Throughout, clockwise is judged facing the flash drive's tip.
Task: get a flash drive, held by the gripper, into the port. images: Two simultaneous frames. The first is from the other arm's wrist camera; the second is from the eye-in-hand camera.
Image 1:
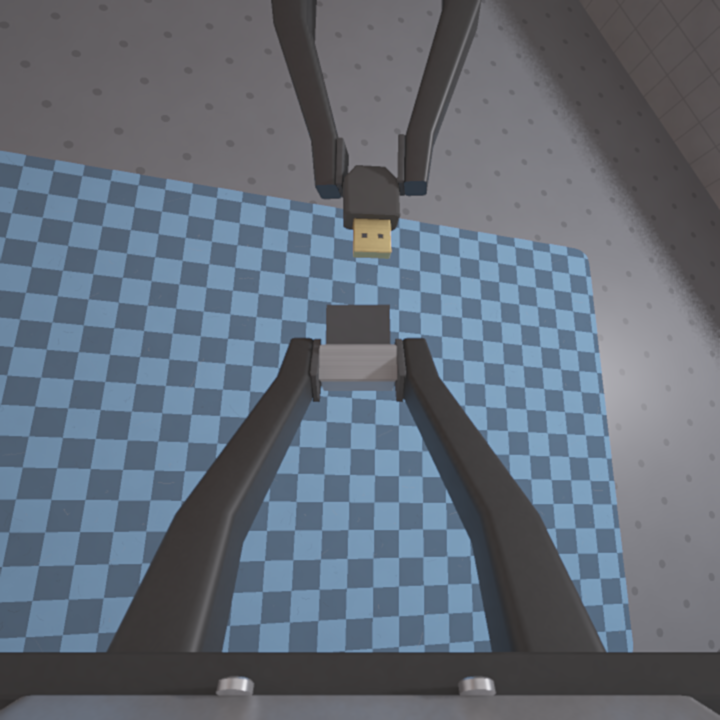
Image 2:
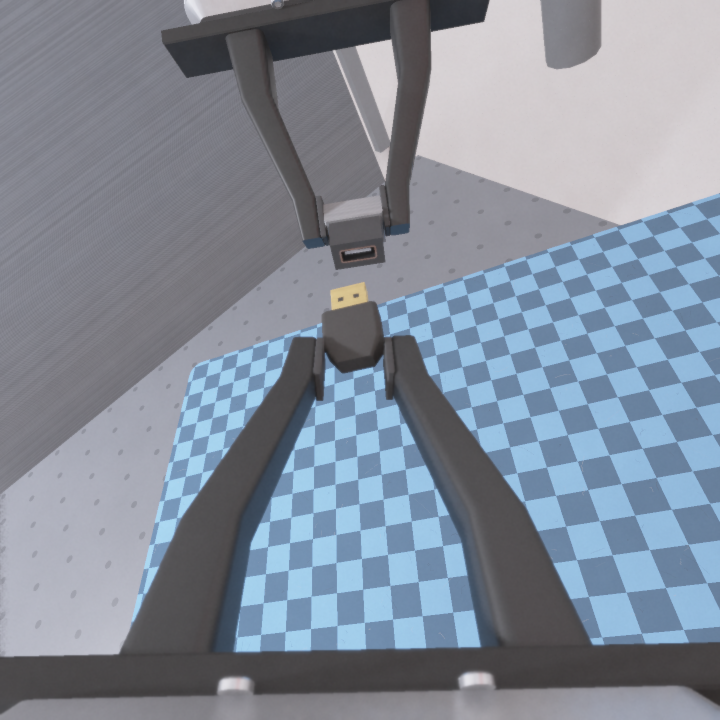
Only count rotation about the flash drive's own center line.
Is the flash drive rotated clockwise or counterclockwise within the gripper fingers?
clockwise
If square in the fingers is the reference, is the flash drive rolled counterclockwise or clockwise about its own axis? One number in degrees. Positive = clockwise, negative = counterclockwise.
14
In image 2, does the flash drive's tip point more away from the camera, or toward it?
away
